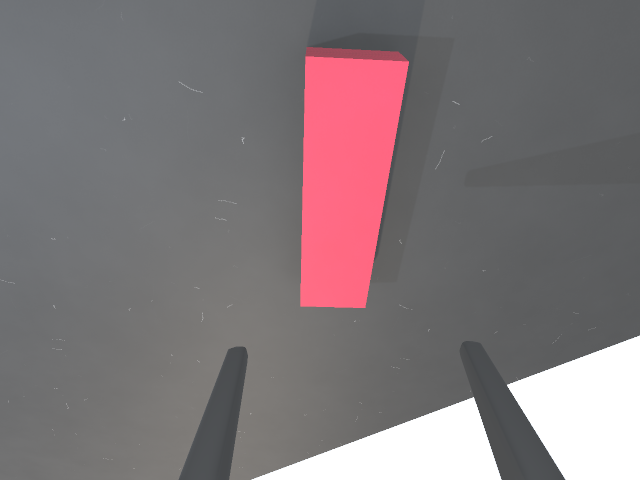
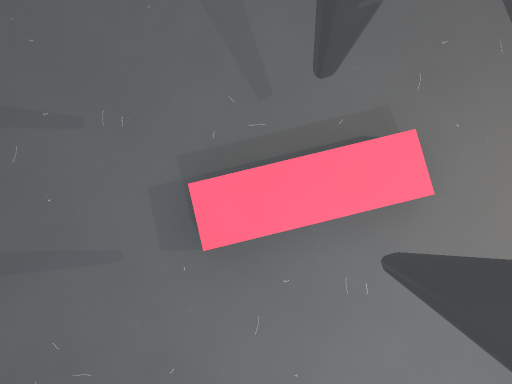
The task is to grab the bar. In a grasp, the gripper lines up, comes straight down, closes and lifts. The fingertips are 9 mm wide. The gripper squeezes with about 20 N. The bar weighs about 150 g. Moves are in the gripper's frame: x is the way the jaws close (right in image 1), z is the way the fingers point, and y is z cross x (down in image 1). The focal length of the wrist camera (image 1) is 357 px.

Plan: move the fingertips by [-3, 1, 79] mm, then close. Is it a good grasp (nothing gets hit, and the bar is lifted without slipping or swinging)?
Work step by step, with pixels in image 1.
Open fingertips: [264, 233] and [408, 229]
Their height above the table: 31 mm
Way in: clear.
Between the pads: nothing. They close 7 mm short of it.
Answer: No

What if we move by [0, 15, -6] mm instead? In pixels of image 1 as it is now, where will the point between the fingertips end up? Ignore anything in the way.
[353, 386]

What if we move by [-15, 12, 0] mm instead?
[315, 369]
